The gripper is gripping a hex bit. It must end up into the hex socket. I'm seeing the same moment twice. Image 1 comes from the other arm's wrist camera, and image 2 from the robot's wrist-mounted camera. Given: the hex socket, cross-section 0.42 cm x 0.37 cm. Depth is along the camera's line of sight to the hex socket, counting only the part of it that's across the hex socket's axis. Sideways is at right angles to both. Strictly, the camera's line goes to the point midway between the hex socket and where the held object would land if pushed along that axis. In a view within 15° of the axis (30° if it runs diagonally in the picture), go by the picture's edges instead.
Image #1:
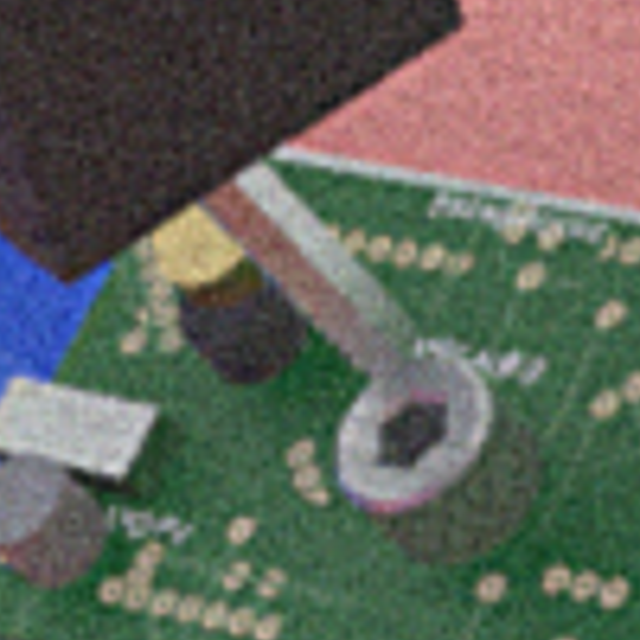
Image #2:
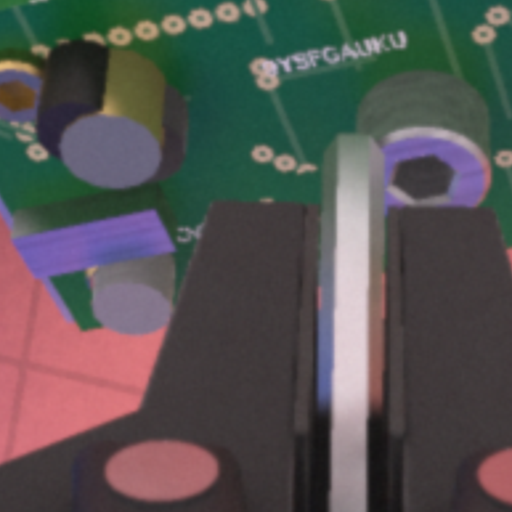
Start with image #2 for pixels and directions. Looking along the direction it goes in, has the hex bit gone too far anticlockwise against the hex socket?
No
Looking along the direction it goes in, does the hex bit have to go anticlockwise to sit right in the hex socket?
Yes
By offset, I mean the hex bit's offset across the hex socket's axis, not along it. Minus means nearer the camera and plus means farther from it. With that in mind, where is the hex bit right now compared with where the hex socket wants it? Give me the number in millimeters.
-3 mm
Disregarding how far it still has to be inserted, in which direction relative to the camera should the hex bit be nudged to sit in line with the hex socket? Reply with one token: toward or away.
away
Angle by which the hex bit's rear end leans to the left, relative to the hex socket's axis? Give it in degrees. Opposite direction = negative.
0
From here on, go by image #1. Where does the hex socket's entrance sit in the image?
(407, 429)
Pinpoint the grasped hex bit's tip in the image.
(387, 349)
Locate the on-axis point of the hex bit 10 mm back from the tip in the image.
(279, 235)
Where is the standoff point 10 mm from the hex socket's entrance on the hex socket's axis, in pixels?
(298, 317)
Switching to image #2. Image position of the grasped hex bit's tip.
(353, 151)
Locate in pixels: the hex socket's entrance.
(423, 181)
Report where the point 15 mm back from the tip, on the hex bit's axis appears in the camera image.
(351, 332)
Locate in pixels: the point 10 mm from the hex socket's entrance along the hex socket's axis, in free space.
(424, 298)
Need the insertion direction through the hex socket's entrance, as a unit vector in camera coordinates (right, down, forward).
[-0.01, -0.82, 0.57]
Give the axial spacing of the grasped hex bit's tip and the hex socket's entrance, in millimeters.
0
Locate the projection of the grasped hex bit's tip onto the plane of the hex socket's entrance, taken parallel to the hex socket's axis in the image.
(353, 149)
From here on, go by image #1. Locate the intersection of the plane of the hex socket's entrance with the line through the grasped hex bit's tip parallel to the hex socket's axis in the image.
(389, 350)
